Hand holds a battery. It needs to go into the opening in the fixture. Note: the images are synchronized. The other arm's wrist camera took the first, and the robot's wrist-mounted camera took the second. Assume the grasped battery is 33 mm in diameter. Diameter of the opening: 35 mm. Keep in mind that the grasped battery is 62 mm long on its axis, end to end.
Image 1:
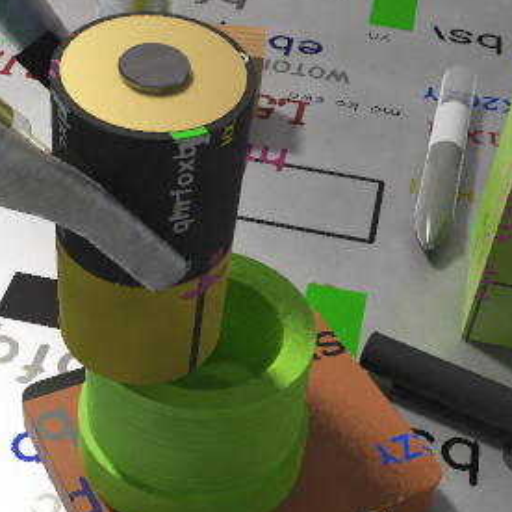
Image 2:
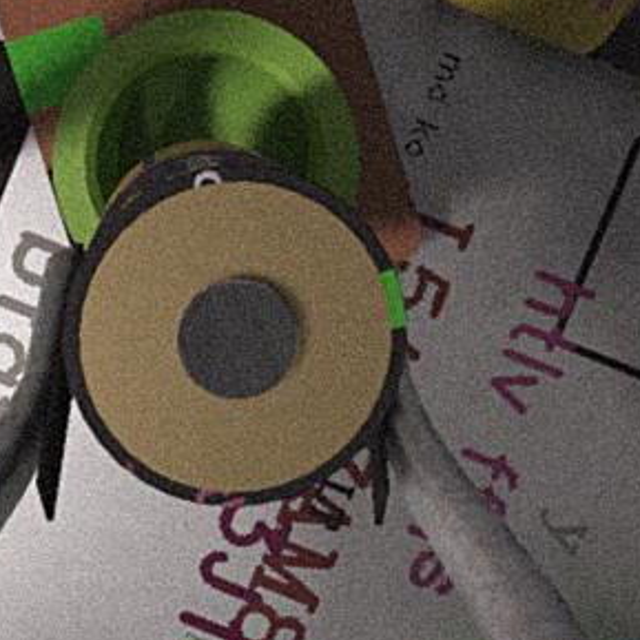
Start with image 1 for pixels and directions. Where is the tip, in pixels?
[139, 321]
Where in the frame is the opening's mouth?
[200, 322]
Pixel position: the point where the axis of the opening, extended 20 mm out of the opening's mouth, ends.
[206, 248]
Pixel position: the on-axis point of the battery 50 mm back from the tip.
[150, 126]
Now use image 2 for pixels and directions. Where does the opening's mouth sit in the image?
[205, 163]
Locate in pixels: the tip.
[205, 245]
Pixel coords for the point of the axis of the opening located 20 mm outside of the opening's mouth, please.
[198, 173]
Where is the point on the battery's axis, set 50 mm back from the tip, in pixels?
[229, 313]
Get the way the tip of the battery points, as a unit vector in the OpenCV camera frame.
[-0.08, -0.03, 1.00]
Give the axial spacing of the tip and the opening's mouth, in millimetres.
2 mm
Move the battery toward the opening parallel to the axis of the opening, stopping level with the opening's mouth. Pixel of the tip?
[206, 244]
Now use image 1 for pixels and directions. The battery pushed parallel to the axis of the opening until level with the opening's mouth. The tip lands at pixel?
[139, 327]
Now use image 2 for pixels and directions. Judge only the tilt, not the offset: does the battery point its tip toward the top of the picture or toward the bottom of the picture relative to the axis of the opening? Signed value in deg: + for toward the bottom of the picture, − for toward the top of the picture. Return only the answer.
0
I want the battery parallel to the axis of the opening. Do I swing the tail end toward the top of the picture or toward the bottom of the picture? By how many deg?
0 degrees
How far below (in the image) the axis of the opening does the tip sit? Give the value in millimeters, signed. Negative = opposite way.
13
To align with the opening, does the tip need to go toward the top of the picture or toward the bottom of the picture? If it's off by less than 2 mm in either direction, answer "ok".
Up
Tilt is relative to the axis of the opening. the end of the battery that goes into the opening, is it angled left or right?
left
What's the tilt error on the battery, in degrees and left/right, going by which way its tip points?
6° left
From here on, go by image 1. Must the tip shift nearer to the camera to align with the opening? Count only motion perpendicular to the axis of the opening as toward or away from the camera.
No
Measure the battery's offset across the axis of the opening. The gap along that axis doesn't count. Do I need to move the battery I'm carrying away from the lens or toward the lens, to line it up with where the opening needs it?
I need to move it away from the lens.
